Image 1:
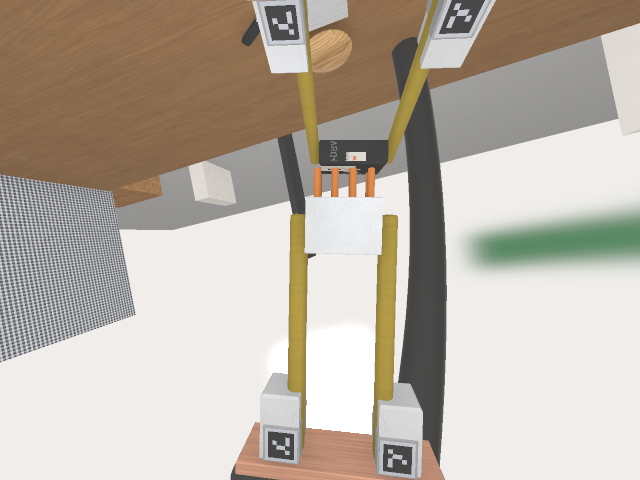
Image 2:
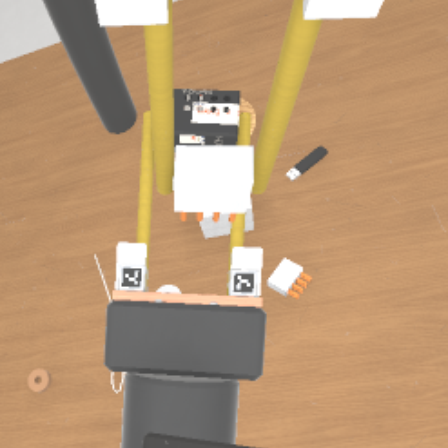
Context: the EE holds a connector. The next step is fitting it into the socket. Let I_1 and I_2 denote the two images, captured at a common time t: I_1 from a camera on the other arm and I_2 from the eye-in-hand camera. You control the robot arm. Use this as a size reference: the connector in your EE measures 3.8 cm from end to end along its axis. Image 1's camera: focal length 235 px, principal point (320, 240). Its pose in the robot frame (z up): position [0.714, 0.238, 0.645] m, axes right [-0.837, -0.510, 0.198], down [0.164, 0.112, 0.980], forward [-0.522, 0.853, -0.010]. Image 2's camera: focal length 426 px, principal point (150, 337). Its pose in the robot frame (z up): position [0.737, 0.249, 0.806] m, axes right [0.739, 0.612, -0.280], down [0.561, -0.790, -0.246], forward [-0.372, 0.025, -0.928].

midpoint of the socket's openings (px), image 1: (343, 171)
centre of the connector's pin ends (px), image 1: (344, 171)
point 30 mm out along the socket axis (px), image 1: (343, 207)
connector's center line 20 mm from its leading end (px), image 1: (343, 214)
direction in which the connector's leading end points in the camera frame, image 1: [0.02, -1.00, -0.03]
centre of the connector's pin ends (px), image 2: (207, 211)
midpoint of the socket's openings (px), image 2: (207, 102)
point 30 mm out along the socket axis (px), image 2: (210, 59)
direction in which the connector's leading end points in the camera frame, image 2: [0.06, 0.26, 0.96]
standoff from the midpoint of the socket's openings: 23.6 mm
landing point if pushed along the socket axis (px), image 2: (205, 235)
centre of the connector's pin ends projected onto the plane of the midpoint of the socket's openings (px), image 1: (345, 119)

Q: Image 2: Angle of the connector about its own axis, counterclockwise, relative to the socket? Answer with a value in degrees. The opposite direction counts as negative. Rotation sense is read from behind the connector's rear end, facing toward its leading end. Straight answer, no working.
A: 2

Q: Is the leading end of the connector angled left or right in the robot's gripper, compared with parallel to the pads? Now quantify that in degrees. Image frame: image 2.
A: 0°

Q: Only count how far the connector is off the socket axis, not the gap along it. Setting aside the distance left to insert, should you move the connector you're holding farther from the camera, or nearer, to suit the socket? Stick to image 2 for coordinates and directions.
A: Farther

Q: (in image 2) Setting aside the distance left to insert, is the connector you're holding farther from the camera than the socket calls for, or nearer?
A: Nearer

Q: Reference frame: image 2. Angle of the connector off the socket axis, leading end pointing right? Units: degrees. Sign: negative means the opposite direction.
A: 0

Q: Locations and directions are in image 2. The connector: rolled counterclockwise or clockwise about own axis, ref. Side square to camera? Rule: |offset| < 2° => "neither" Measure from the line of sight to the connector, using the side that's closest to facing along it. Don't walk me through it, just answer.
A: counterclockwise
